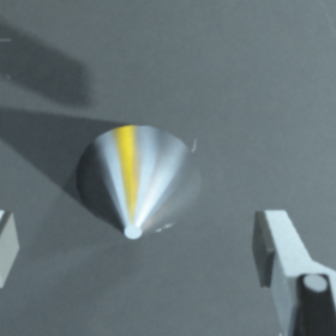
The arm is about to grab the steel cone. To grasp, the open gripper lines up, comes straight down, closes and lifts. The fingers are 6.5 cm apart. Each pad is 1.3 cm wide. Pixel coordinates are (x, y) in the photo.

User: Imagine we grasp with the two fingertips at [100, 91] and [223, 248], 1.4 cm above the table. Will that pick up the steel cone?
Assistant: No.
